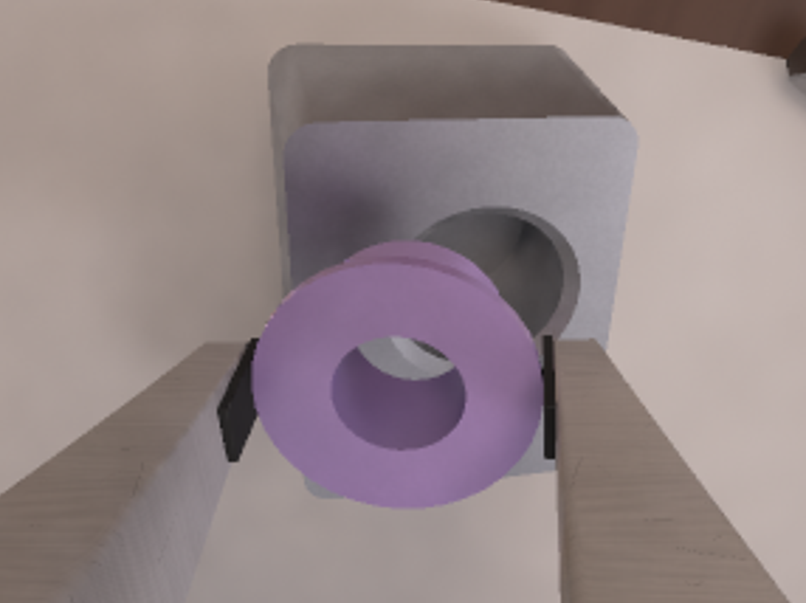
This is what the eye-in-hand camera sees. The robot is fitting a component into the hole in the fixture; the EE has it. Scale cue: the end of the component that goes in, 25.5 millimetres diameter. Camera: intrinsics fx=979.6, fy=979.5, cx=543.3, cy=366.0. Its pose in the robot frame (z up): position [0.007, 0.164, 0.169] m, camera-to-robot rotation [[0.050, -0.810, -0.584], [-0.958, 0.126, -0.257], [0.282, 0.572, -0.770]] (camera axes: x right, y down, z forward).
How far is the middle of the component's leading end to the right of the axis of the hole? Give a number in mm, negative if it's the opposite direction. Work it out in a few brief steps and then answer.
Leading end at (412, 328), hole at (484, 298)
Gap along the axis ≈ 11.0 mm
Pushed straight in, it lands at (398, 286)
Its miss has a component of 75.3 px left
Scale that way ≈ 6.96 px/mm
Offset = 75.3 / 6.96 = 10.8 mm
Answer: -10.8
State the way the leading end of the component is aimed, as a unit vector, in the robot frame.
[-0.08, -0.27, -0.96]
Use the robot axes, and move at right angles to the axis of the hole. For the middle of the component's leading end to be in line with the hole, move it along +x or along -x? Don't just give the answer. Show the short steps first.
Move right ≈ 10.8 mm, along [0.30, -0.95, 0.00]
Move to the far side ≈ 7.2 mm, along [-0.95, -0.30, 0.00]
x: 10.8 × 0.3 + 7.2 × -0.95 = -3.6 mm
Answer: -x
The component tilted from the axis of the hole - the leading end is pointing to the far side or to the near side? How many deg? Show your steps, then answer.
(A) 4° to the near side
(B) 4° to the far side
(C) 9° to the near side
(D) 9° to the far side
Leading end at (412, 328)
10 mm back along its center line: (404, 367)
If it were straight, that would be at (426, 372)
The difference has a component of 10.3 px to the near side
At about 6.43 px/mm, that's 10.3 / 6.43 = 1.6 mm
Its tail end leans asin(1.6 / 10) = 9° that way, so its leading end points to the far side
Answer: D
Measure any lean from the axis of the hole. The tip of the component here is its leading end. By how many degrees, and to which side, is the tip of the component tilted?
14° to the right
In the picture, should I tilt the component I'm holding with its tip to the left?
Yes
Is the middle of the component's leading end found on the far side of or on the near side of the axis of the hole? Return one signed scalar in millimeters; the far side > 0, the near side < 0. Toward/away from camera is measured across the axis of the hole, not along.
-7.2
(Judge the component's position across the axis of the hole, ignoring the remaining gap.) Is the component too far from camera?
No
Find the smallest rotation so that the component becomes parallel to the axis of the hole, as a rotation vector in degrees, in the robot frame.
[16, -5, 0]
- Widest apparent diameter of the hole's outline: 175 px
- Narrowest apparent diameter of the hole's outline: 144 px
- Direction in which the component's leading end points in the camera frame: [-0.01, -0.52, 0.86]
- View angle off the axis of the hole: 35°
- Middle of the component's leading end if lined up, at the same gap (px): (502, 339)
